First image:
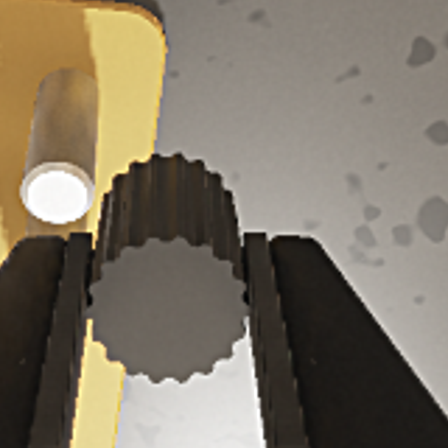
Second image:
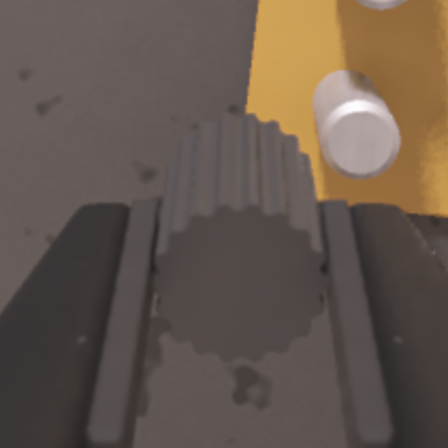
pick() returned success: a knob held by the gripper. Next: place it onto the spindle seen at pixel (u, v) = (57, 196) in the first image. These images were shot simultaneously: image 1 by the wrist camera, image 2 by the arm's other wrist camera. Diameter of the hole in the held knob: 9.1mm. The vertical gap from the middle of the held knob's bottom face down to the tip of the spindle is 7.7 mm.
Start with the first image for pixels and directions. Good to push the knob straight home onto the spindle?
No. Swing the knob's tail end 2 deg right and 11 deg to the far side, pivoting on its leading end. Shift the knob 13 mm left and 3 mm to the far side. Then guide it straight on.
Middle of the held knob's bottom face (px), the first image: (168,216)
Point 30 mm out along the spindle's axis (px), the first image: (36,381)
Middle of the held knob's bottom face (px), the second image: (240,181)
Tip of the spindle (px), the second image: (360,142)
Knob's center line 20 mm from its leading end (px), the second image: (240,280)
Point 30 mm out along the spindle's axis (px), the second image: (387,217)
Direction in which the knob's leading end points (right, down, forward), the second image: [0.00, -0.26, 0.97]
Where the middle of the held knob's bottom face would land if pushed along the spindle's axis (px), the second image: (241,164)
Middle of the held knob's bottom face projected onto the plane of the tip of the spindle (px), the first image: (166,177)
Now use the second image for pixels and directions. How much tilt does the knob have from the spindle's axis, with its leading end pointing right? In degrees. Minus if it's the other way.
-2
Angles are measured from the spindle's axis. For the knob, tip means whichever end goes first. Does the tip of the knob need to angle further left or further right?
Further right
